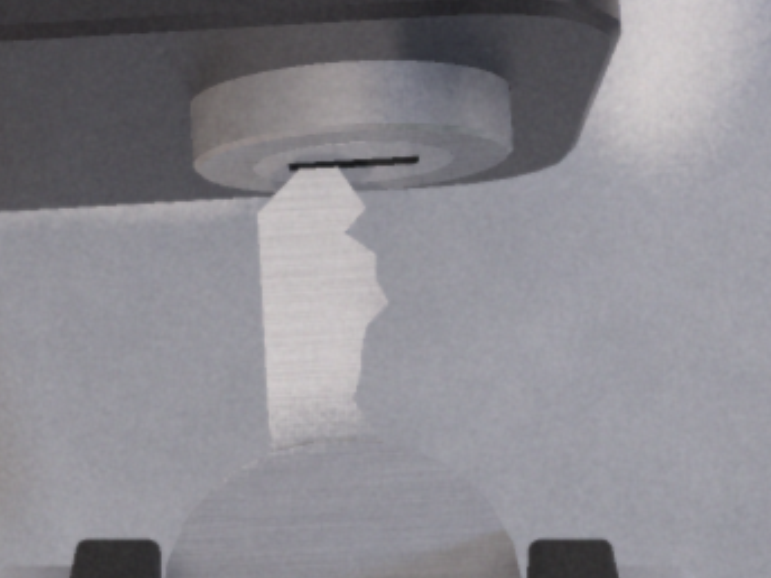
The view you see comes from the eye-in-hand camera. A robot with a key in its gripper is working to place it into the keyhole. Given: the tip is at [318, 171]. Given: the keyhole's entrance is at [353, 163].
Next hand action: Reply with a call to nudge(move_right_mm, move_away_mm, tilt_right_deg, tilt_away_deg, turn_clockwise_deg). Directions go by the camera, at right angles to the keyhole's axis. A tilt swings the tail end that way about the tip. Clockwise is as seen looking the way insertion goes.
nudge(2.6, 7.3, 0, 0, -1)
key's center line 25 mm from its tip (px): [338, 520]
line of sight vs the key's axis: 79°
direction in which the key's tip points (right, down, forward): [-0.06, -1.00, 0.08]
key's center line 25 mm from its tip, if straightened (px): [338, 520]
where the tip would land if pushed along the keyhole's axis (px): [317, 145]
